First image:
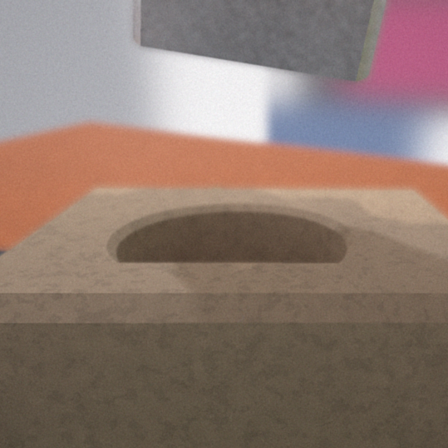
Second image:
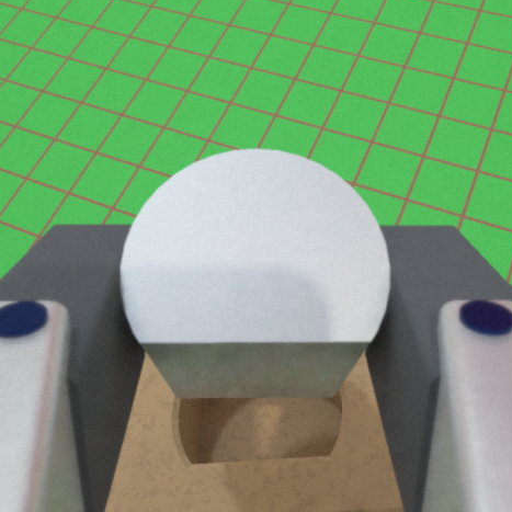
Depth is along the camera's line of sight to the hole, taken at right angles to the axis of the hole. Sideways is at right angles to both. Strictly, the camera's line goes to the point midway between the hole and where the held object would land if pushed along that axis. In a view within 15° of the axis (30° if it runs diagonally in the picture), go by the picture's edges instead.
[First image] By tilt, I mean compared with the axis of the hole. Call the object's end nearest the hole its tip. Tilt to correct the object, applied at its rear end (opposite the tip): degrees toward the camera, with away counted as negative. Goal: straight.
-12°
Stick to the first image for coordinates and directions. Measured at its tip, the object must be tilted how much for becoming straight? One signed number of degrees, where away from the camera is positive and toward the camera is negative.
-12°
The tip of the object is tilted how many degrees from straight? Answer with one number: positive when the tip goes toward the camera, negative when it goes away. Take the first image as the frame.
-12°
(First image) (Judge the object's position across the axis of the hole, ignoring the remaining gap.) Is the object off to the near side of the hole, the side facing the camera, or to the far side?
far
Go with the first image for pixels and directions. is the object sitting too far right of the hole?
yes
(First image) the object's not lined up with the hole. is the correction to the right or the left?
to the left
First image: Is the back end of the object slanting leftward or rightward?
It slants rightward.
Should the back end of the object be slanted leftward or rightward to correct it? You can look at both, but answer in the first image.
It should be slanted leftward.
